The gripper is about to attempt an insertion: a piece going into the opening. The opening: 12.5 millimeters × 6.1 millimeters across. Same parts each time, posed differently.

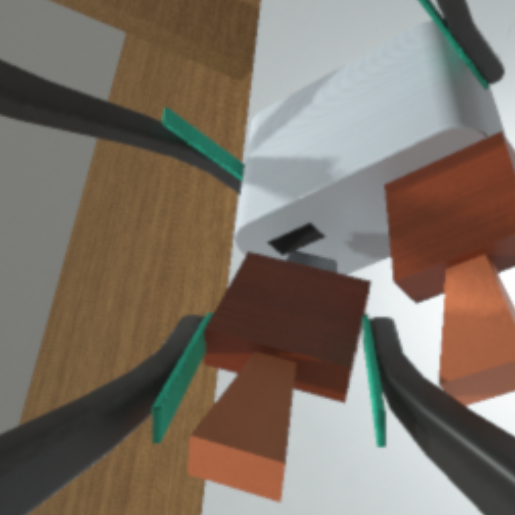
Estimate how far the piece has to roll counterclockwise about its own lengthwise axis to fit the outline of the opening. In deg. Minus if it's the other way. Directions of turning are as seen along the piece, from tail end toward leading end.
39
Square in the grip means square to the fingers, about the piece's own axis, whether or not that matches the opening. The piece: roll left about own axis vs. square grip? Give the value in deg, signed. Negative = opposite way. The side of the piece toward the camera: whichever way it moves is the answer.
-7
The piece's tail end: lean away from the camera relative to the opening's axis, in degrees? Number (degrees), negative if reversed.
-16
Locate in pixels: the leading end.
(314, 262)

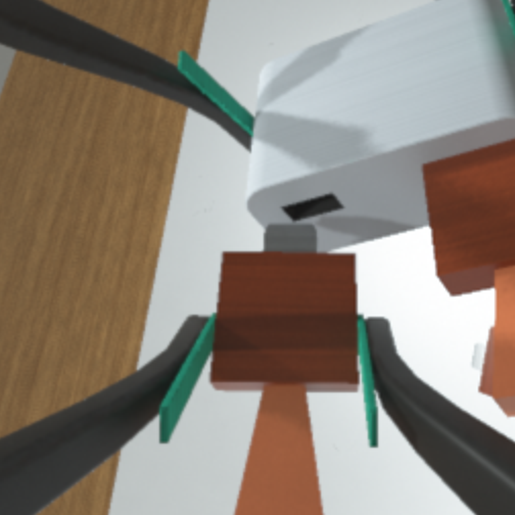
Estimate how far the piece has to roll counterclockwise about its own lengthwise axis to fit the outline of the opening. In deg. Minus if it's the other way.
25
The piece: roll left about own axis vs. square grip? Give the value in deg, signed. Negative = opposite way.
0
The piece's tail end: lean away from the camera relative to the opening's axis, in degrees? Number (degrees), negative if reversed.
10
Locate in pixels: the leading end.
(291, 227)

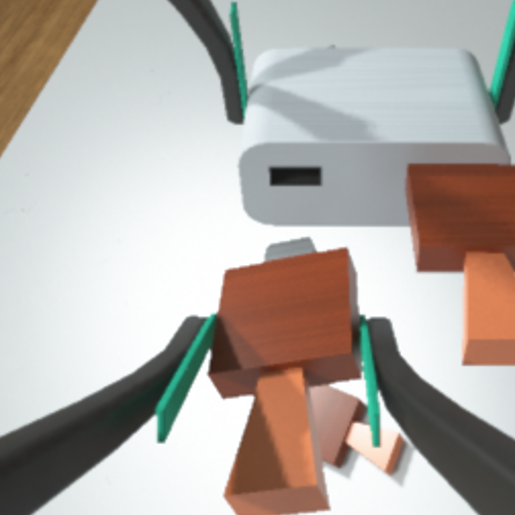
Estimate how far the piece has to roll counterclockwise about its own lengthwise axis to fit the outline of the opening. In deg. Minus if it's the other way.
-15
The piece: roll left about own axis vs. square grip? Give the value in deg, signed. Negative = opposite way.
15
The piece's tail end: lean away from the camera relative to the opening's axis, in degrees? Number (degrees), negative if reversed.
-3
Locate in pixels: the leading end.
(292, 245)
